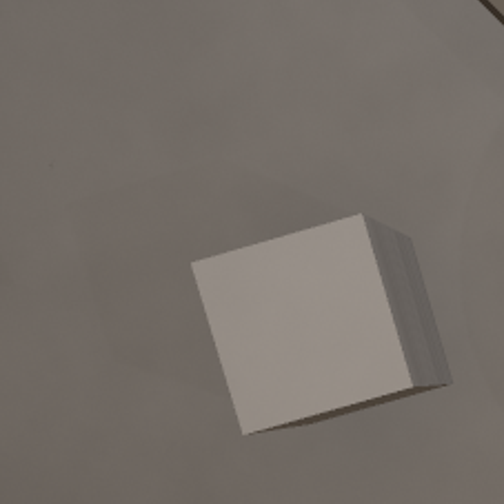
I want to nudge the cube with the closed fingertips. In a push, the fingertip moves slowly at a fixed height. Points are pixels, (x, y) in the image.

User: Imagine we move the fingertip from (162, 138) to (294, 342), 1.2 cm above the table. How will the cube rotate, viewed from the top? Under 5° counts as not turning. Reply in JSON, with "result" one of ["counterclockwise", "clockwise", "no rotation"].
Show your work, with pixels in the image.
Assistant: In the image, it goes mostly down.
The center of mass is at (333, 328). Projected to the push's height, it's at (347, 330).
The push's line passes left of the center of mass.
Pushing down, left of the center of mass, turns it counterclockwise.
Answer: {"result": "counterclockwise"}
